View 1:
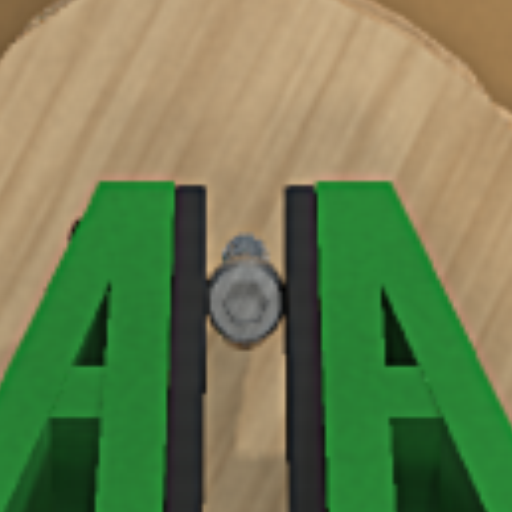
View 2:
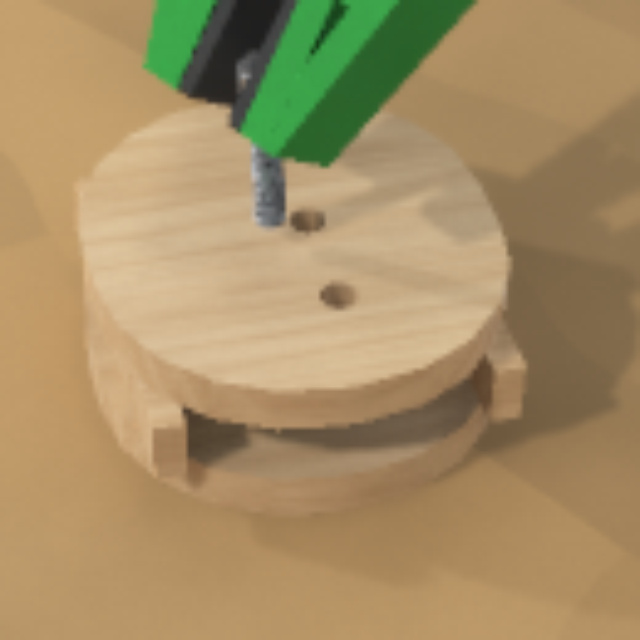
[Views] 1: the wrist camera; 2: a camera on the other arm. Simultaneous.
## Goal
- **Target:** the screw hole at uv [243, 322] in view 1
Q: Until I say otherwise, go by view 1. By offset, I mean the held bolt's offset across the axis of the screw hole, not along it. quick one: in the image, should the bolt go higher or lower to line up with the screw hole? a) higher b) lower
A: b
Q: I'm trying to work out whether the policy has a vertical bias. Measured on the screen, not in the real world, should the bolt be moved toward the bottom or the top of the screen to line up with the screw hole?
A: Bottom
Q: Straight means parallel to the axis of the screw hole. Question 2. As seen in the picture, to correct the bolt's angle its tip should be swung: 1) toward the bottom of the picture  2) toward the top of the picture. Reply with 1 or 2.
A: 2
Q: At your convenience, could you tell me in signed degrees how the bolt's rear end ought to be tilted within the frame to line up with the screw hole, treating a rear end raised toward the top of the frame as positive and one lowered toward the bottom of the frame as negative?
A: -4°
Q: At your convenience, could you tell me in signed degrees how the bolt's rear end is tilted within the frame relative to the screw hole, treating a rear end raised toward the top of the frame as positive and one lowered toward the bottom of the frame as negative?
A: +4°
